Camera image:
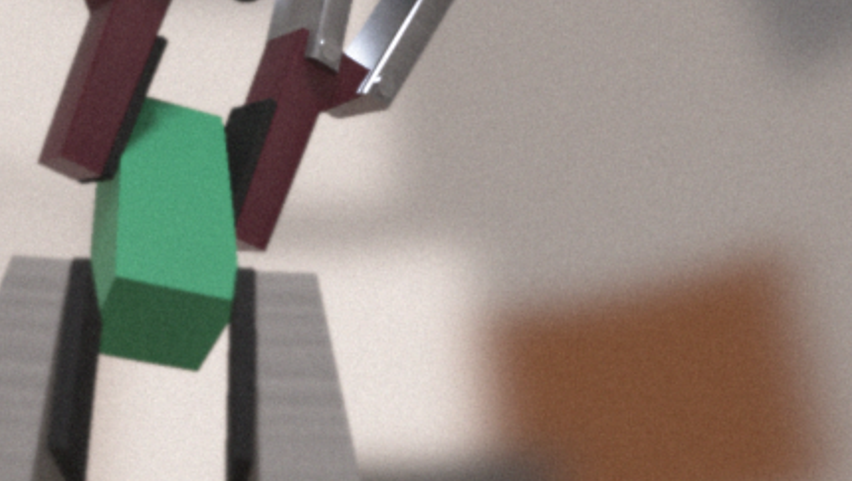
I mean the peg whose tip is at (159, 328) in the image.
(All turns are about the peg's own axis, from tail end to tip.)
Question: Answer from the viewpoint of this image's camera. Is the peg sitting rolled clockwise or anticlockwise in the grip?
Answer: Anticlockwise

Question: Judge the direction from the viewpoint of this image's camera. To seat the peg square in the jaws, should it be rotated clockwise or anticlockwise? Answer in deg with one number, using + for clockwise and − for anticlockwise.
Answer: 15

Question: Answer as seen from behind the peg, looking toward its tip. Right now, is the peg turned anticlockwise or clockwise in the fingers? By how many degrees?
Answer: 15° clockwise

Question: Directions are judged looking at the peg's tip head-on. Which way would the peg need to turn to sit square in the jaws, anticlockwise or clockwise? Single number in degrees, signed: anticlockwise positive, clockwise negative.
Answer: -15
